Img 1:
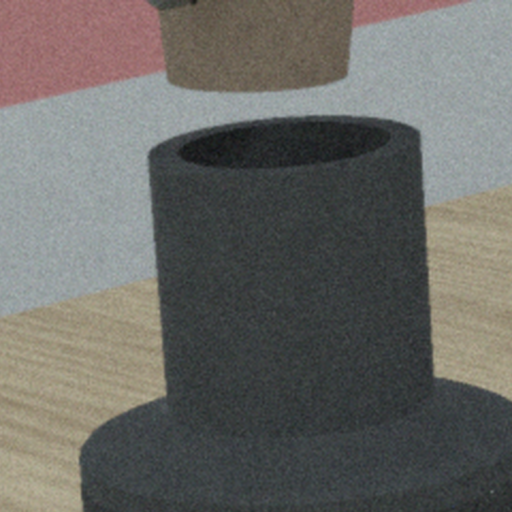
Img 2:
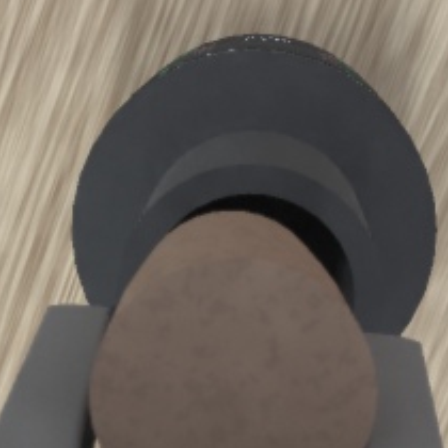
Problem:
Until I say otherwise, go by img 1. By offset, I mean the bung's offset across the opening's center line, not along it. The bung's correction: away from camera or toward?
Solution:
Away from the camera.

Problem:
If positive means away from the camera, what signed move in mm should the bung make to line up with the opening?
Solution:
+0.7 mm

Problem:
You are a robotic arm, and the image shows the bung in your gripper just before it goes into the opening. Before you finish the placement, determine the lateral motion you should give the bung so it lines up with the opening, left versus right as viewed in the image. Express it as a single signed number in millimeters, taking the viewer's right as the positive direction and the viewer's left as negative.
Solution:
+2.3 mm

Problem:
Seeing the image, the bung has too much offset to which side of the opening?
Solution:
The left

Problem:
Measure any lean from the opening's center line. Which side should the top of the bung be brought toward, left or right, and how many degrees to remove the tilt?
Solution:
Left, 2°

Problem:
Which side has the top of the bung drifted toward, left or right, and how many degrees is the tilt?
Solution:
Right, 2°
